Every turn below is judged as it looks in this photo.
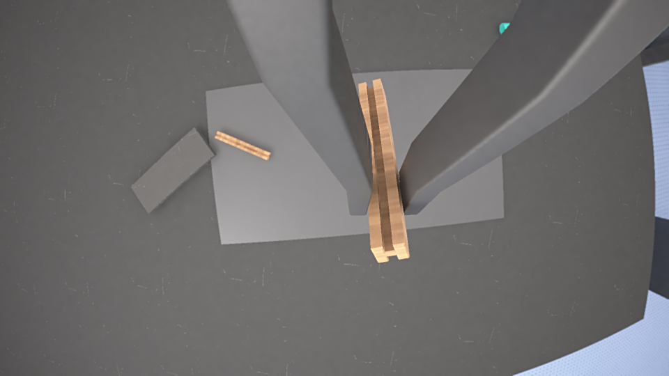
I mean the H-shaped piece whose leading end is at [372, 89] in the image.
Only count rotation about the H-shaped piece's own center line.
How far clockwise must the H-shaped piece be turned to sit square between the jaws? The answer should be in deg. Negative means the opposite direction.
19

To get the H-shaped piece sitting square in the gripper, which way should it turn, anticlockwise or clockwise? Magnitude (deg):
19° clockwise
